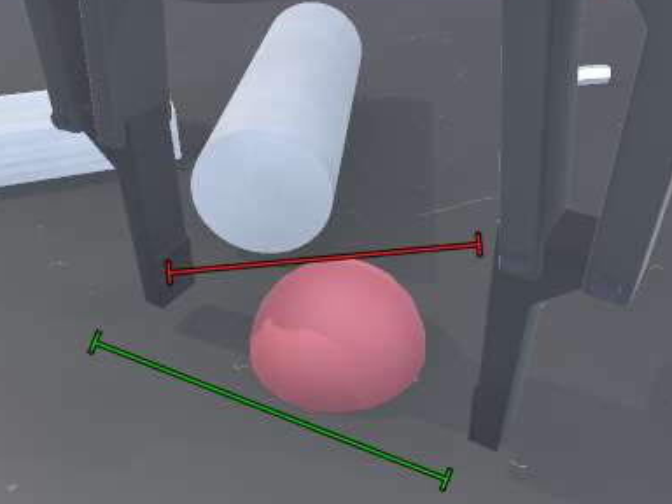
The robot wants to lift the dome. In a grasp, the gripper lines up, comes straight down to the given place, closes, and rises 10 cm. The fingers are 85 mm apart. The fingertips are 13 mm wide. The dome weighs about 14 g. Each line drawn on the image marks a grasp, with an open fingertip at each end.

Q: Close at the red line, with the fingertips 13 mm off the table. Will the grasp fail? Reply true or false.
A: true
